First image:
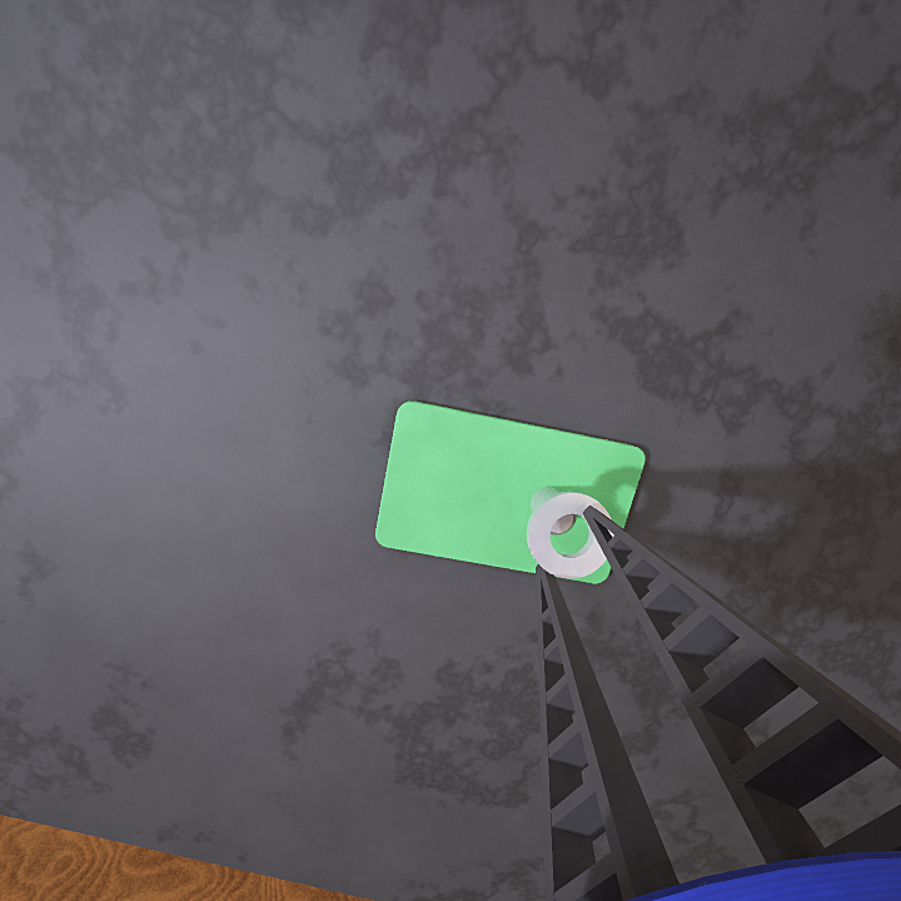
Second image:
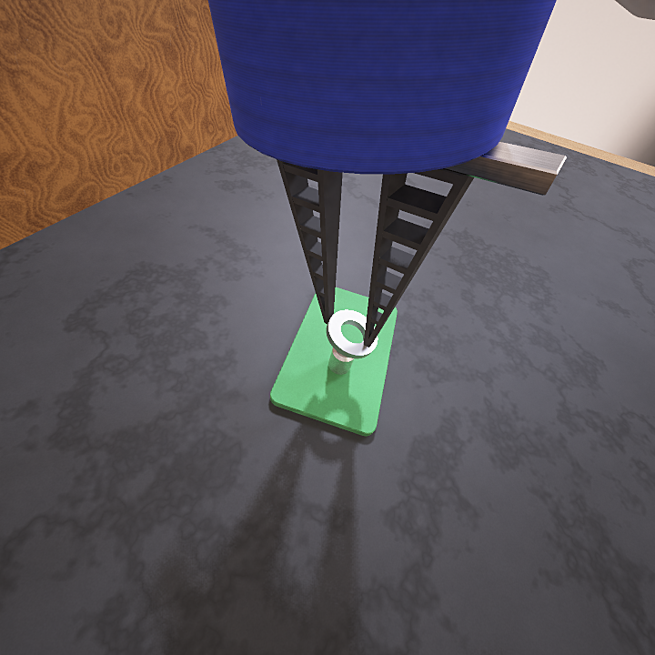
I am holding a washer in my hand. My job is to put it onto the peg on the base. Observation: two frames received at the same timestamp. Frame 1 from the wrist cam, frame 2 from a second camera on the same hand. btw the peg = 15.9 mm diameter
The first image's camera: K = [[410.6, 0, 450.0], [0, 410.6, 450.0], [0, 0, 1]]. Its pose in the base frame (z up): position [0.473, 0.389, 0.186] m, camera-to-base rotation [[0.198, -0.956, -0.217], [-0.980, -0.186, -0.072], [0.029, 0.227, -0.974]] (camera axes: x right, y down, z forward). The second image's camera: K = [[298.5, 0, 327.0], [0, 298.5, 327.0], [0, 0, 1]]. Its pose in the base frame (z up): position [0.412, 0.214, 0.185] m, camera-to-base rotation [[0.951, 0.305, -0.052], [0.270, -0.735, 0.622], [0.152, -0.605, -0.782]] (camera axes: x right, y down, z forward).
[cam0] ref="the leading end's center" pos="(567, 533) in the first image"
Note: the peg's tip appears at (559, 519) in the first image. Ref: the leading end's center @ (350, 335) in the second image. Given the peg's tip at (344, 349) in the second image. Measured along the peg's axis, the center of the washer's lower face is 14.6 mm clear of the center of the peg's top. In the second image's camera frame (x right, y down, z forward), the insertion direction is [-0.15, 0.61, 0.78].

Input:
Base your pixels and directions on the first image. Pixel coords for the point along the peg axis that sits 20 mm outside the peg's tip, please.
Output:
(574, 540)
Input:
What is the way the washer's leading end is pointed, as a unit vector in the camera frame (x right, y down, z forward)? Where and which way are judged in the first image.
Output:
[-0.06, -0.04, 1.00]
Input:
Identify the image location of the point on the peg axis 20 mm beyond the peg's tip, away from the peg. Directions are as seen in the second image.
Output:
(351, 331)
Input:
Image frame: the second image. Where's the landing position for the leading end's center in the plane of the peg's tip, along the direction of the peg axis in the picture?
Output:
(345, 348)
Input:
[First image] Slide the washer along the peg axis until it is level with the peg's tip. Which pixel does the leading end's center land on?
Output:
(557, 518)
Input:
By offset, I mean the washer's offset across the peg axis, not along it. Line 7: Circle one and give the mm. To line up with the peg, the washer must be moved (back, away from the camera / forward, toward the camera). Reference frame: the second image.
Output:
Forward, toward the camera, 1 mm
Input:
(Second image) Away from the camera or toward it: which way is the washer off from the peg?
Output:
away
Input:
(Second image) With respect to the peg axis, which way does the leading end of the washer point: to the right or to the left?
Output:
left
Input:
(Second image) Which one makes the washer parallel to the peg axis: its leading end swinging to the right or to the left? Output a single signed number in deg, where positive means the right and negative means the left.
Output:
11
